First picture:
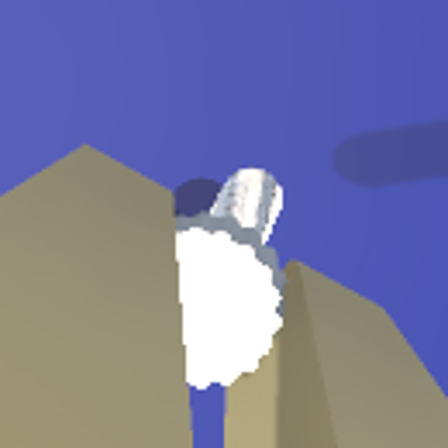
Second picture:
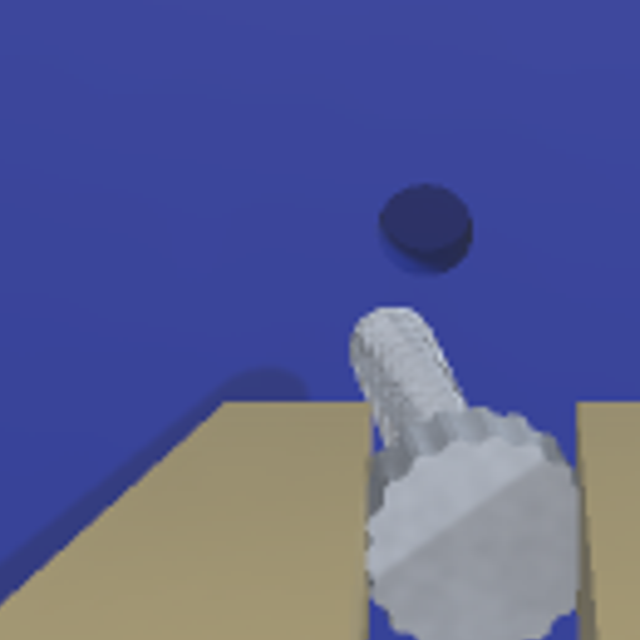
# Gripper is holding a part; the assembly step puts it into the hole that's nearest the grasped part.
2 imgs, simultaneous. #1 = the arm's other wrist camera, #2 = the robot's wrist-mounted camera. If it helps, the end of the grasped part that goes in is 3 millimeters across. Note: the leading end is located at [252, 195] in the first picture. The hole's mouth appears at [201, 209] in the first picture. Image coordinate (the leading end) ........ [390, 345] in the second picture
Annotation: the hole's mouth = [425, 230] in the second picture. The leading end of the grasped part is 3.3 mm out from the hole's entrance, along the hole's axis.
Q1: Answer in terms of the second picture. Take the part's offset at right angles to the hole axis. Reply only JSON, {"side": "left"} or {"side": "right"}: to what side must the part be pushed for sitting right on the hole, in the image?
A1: {"side": "right"}
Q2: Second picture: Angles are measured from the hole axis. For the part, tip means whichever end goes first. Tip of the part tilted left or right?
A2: Left
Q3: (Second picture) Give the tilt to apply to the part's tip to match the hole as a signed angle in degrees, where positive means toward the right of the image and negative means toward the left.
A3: +9.9°
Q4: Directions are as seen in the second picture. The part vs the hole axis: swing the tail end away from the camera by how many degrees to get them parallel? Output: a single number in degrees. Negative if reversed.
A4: 0.7
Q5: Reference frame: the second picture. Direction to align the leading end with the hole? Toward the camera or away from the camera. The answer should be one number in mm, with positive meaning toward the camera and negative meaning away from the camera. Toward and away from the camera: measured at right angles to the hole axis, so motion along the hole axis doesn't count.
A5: 3.1
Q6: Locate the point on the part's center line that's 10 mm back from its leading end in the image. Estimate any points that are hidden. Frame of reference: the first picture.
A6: [224, 254]
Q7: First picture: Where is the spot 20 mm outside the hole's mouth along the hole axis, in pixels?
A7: [201, 373]
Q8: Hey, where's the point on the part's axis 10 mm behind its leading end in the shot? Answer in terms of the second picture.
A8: [438, 451]
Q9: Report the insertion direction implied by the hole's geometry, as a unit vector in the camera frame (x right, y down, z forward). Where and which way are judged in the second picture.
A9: [0.00, -0.28, 0.96]
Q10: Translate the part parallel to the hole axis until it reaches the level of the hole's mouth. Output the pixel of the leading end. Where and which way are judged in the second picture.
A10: [392, 312]
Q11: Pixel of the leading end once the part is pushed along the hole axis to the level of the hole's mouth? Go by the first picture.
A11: [251, 172]
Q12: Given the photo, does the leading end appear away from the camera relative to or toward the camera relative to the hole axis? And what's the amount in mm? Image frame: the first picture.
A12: 1.9 mm toward
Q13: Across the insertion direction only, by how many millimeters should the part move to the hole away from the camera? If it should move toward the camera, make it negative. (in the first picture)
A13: +1.9 mm
